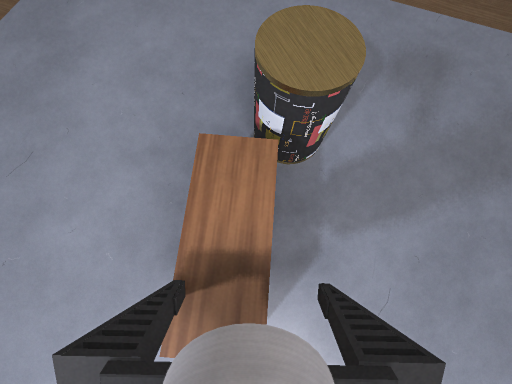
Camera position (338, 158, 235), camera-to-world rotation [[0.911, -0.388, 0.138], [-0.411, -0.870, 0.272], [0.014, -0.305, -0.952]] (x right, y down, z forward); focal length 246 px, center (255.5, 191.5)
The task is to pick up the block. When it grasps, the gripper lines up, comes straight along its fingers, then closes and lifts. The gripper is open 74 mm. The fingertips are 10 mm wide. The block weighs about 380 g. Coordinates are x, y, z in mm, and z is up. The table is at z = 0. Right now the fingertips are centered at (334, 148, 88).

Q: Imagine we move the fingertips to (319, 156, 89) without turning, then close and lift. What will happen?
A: The fingers miss it, and close on air.
